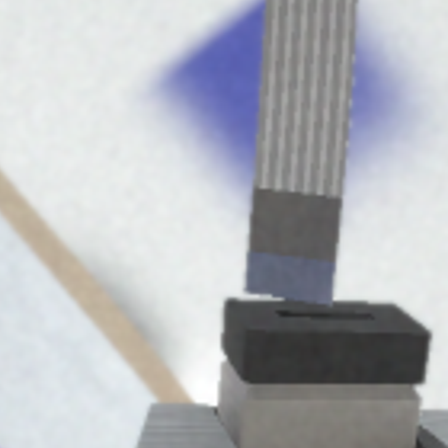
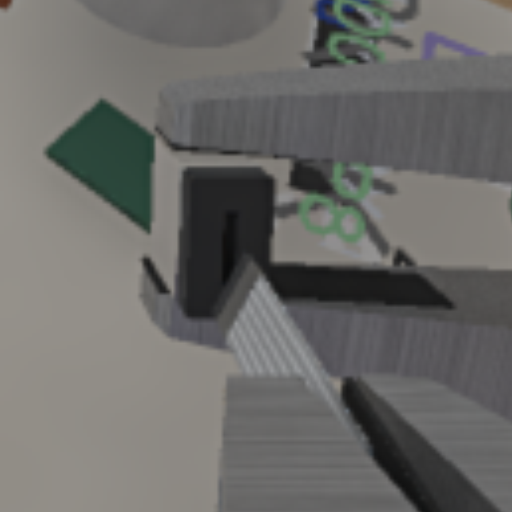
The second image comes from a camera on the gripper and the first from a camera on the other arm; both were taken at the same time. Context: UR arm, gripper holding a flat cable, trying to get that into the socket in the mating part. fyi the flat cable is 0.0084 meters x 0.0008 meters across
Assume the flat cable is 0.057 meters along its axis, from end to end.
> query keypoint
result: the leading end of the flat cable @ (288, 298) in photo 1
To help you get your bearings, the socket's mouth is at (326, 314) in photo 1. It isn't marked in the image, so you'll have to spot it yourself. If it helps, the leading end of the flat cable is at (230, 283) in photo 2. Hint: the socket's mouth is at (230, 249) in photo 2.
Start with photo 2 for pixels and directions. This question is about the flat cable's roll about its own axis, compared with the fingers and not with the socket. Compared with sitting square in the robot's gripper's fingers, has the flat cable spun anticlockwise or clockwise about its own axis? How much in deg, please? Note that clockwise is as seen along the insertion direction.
Clockwise, 26°
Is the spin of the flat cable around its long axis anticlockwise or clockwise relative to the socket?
Clockwise
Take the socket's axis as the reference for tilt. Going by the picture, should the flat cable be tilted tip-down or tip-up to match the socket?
tip-up
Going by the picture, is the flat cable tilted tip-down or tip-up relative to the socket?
tip-down
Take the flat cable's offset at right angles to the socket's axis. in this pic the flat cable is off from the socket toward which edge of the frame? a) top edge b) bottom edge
b
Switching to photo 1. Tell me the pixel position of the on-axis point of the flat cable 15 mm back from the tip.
(302, 138)
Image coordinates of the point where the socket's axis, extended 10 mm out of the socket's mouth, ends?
(335, 211)
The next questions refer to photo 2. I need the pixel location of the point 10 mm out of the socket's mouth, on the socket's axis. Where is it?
(252, 275)
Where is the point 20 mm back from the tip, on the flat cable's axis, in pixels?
(260, 336)
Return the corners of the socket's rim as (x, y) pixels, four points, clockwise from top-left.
(226, 213), (238, 213), (233, 283), (222, 283)
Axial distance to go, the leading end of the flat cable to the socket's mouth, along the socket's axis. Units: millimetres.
1.5 mm
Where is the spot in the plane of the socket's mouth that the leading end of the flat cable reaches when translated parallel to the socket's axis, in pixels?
(227, 279)
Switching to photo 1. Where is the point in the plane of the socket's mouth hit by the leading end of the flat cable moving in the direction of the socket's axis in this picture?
(286, 313)
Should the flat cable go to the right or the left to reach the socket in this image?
The right
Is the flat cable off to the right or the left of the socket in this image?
The left
